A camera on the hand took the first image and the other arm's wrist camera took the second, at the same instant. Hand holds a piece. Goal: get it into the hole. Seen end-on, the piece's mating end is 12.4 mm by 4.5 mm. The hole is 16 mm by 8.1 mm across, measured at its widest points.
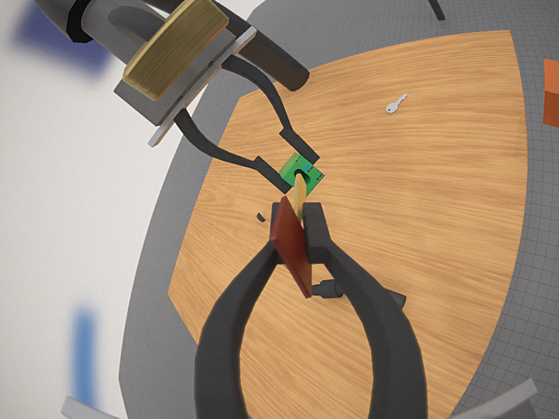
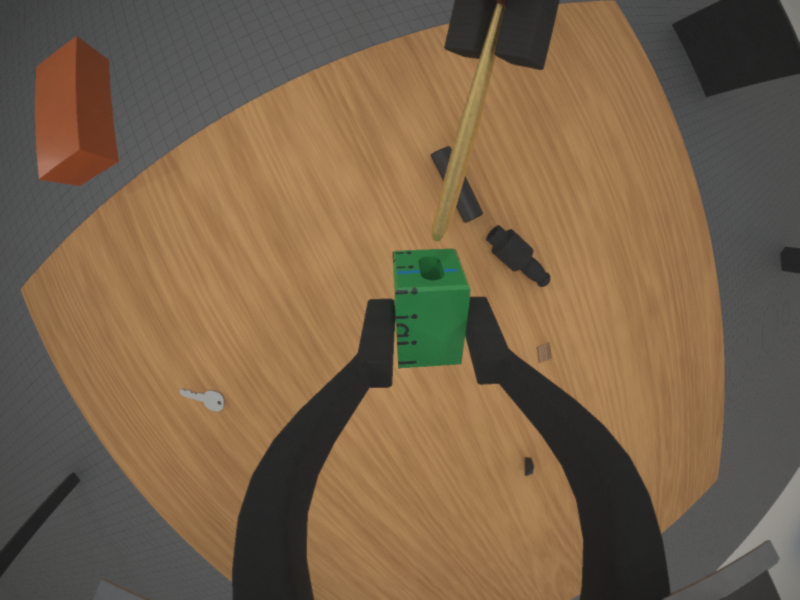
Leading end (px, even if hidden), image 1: (301, 179)
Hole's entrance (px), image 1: (302, 176)
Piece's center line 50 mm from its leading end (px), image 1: (299, 204)
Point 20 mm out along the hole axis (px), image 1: (306, 181)
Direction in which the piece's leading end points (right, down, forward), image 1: [0.10, -0.41, 0.91]
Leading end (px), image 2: (438, 236)
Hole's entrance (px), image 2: (431, 267)
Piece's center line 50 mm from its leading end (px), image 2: (481, 82)
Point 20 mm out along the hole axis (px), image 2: (432, 214)
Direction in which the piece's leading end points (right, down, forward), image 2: [-0.19, 0.75, 0.64]
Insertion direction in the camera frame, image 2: [0.02, 0.80, 0.60]
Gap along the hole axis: 13.3 mm
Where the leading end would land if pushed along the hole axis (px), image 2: (437, 271)
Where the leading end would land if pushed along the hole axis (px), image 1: (298, 176)
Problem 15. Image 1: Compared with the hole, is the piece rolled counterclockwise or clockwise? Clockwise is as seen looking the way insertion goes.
Clockwise
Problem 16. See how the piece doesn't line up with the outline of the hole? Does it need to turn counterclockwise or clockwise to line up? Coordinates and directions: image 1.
counterclockwise
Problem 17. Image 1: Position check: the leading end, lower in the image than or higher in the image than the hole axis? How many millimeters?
Higher, 0.2 mm
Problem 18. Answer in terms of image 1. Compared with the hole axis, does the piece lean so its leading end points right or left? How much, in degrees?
Right, 10°
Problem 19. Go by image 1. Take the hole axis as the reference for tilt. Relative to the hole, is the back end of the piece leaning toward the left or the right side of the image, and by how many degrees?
Toward the left side, 10 degrees
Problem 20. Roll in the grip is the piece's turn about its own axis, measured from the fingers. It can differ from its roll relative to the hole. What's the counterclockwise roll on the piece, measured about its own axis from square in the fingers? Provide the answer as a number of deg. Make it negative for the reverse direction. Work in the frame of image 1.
26
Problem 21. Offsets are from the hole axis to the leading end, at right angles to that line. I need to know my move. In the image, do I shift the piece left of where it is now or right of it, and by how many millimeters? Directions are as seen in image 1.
Right of it, 3.0 mm
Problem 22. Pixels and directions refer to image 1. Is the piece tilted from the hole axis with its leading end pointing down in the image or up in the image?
Up
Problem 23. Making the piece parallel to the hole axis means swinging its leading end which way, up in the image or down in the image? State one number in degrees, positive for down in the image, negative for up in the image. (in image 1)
7
